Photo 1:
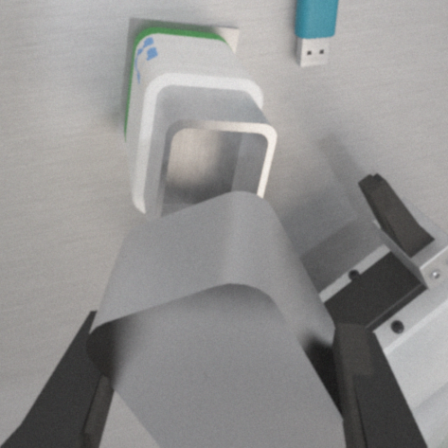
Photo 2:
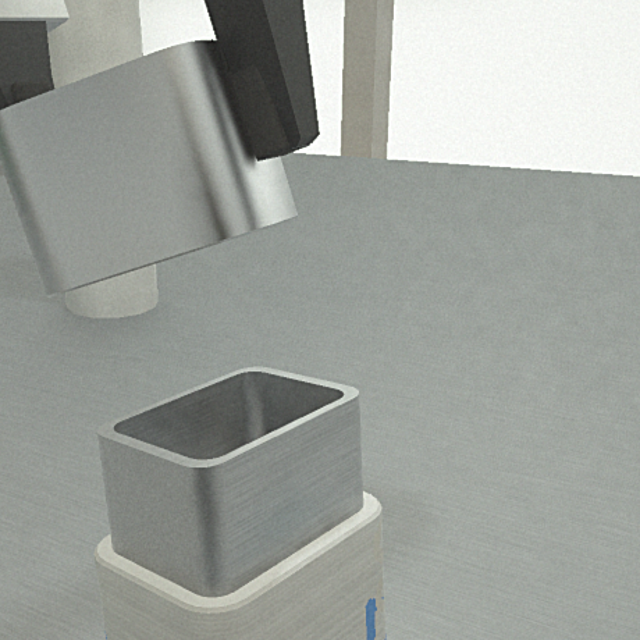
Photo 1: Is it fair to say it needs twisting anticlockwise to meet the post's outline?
No

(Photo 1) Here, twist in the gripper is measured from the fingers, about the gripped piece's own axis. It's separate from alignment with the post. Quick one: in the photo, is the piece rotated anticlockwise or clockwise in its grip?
It's rotated anticlockwise in its grip.

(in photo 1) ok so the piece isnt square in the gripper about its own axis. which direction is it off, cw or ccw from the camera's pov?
ccw

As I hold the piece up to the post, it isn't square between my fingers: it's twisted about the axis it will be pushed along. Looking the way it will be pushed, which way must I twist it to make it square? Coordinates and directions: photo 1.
Clockwise

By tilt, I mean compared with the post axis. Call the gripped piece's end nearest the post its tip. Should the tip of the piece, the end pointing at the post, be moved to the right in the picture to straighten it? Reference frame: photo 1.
No

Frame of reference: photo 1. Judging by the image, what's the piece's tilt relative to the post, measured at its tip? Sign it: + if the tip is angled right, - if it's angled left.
15°

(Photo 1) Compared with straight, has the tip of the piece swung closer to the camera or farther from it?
farther

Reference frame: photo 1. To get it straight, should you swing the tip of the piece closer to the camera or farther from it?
closer

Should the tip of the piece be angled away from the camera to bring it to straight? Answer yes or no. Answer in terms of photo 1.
no

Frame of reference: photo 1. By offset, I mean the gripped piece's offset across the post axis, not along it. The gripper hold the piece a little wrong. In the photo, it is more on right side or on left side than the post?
Left side

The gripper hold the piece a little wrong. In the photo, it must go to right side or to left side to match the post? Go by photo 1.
Right side

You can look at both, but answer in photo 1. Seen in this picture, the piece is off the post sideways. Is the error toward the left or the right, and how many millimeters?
Toward the left, 3 mm

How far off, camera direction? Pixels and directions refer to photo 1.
6 mm too far from the camera.

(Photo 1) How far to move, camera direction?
6 mm toward the camera.

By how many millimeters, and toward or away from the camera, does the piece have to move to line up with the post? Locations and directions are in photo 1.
6 mm toward the camera.
